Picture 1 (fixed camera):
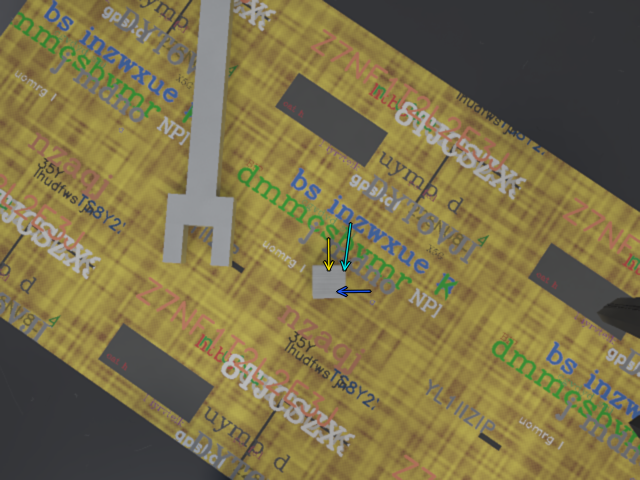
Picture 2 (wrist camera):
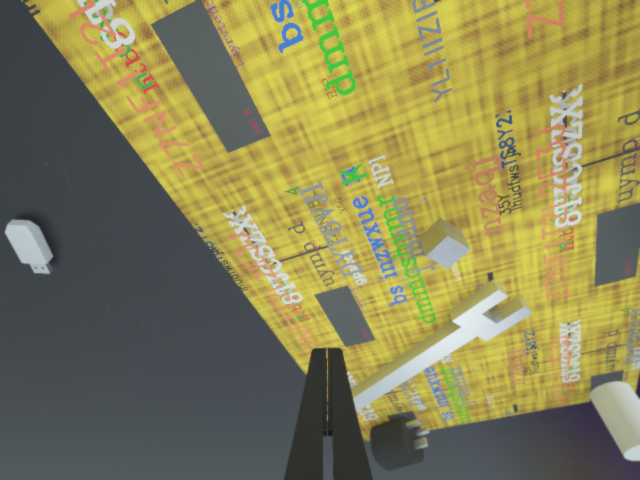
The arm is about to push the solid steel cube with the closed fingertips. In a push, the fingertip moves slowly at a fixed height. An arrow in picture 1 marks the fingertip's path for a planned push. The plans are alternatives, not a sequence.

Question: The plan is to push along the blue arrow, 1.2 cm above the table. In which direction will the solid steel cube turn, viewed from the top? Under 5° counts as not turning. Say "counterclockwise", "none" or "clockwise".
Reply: clockwise

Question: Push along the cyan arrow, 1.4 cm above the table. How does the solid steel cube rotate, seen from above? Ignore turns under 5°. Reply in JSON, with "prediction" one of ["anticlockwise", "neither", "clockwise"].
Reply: {"prediction": "clockwise"}
